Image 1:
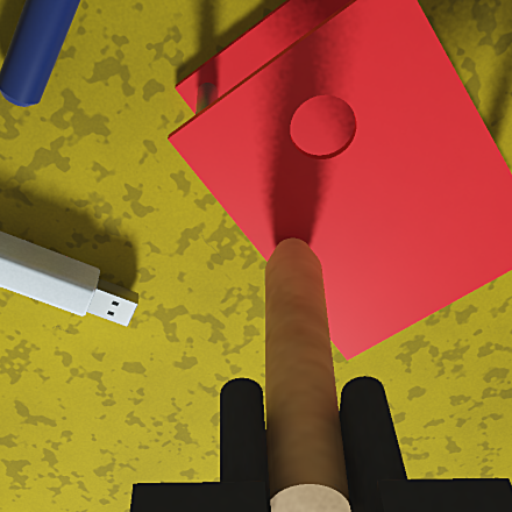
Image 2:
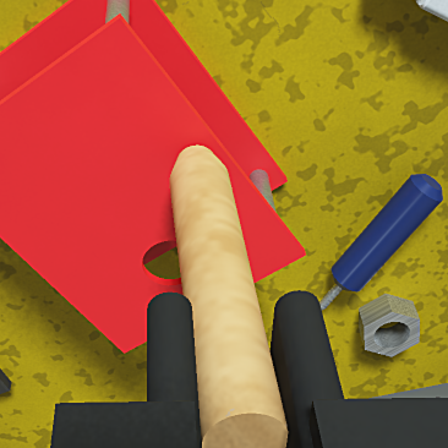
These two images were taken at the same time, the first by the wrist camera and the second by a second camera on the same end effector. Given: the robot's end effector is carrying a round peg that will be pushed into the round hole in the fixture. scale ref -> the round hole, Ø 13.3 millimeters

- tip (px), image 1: (292, 254)
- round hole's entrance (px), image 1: (323, 128)
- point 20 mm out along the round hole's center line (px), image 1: (335, 169)
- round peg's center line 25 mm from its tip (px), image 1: (296, 318)
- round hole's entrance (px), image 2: (170, 263)
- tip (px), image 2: (195, 162)
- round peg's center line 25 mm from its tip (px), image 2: (208, 232)
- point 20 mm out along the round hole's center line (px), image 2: (172, 322)
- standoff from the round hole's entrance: 1 mm
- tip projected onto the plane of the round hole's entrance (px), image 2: (195, 159)
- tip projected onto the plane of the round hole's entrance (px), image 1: (291, 251)

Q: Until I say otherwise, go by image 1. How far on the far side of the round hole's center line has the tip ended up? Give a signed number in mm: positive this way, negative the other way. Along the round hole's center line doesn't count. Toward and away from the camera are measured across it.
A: 26

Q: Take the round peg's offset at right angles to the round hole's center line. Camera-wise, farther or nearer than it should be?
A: Farther

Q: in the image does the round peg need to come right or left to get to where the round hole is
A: right

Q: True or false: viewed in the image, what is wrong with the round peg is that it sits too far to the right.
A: False

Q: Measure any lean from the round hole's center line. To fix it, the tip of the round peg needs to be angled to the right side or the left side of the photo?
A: It needs to be angled to the left side.
